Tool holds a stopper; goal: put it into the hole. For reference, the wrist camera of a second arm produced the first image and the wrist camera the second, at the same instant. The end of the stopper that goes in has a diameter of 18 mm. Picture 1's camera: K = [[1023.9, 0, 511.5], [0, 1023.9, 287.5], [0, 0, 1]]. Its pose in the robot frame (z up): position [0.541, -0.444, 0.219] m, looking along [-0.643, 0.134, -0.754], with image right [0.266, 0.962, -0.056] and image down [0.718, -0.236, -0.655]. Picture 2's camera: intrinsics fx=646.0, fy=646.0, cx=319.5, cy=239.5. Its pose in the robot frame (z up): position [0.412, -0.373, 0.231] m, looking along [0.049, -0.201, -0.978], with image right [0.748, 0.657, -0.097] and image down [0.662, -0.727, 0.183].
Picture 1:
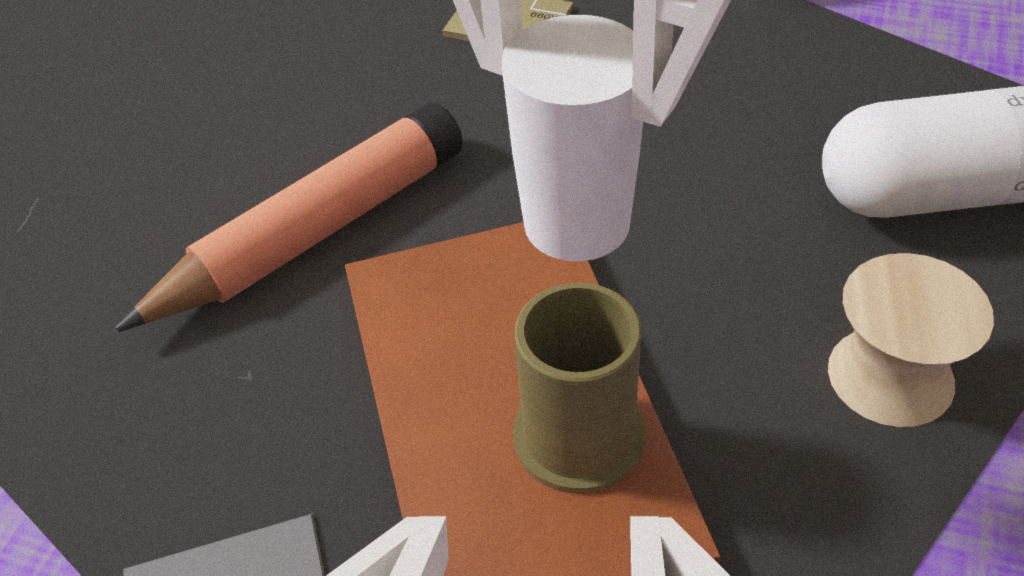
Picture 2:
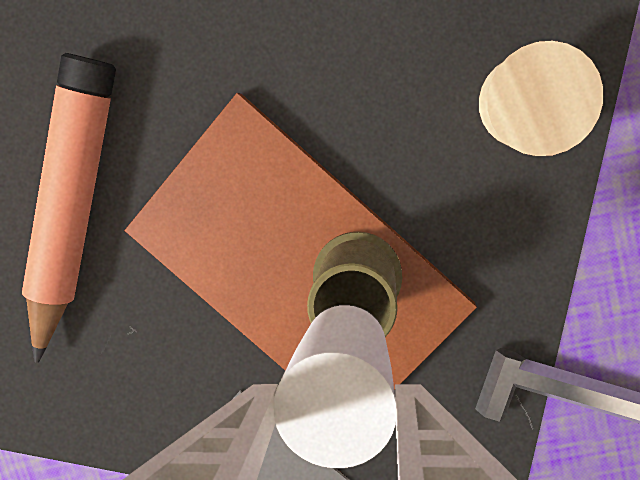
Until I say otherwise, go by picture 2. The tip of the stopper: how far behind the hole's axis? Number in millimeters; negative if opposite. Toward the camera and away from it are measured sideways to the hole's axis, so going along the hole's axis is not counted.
-0.2
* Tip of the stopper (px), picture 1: (577, 222)
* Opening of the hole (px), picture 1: (577, 328)
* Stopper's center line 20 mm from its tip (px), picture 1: (575, 120)
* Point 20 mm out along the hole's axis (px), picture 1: (576, 248)
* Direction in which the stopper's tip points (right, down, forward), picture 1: [0.06, 0.65, 0.76]
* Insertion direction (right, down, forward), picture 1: [0.06, 0.65, 0.75]
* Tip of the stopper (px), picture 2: (345, 343)
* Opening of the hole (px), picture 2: (351, 308)
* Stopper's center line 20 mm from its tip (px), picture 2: (338, 384)
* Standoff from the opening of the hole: 25.7 mm
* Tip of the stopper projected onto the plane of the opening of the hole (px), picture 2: (351, 307)
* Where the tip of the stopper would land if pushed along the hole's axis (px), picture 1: (578, 327)
